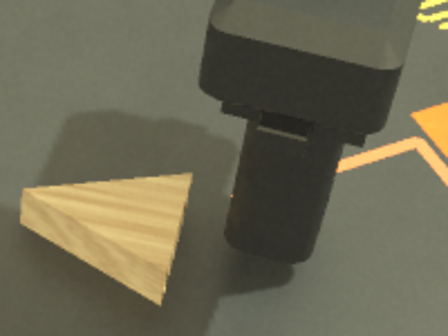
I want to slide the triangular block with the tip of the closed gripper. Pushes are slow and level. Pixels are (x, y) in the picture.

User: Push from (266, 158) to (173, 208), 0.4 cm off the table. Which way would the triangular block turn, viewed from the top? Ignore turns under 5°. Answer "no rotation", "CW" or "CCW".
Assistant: no rotation

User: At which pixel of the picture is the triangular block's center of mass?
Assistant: (124, 227)

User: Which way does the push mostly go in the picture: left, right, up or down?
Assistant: left
